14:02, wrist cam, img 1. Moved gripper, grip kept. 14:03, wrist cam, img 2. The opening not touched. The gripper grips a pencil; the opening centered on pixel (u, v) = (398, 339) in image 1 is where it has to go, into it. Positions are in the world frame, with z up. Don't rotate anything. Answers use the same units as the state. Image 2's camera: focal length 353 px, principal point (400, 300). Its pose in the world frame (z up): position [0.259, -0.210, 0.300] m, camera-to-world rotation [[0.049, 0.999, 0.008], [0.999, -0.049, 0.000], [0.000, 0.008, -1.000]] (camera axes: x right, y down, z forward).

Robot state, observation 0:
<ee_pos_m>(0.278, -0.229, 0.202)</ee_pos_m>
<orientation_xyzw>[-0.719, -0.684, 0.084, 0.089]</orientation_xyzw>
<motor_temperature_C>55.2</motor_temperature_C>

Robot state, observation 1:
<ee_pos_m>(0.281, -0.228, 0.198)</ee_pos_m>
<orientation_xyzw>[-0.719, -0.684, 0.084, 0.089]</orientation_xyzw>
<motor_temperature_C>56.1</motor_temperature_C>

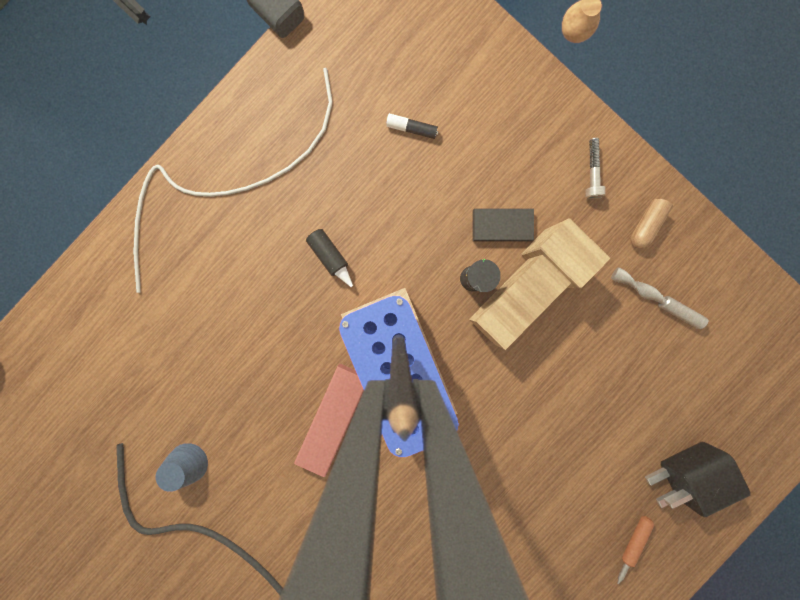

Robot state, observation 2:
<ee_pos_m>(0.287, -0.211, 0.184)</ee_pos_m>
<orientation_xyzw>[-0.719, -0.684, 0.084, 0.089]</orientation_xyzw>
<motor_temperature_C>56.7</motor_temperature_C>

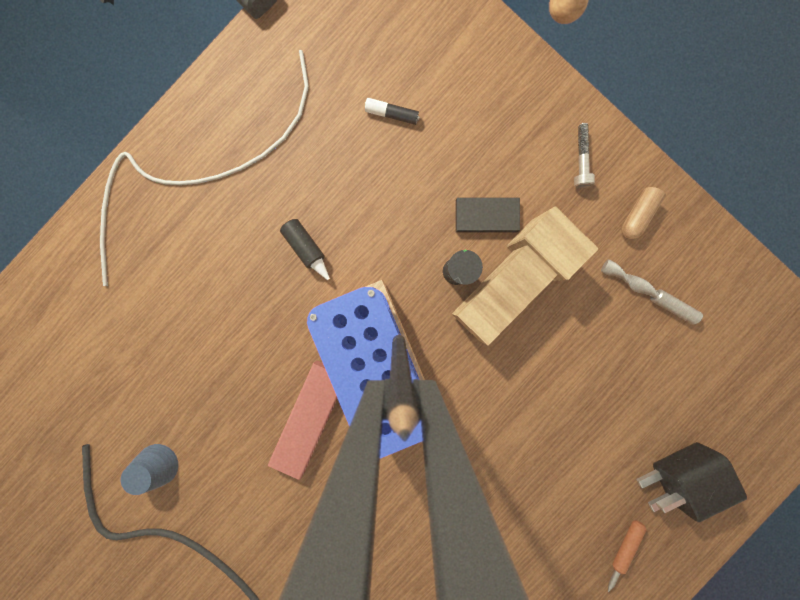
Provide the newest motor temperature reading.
56.7 C
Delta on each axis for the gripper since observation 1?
(0.006, 0.017, -0.014)
